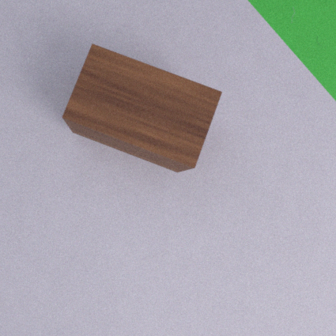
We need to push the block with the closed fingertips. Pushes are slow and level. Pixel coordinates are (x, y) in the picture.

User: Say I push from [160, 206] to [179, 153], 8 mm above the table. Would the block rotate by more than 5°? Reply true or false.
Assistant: true
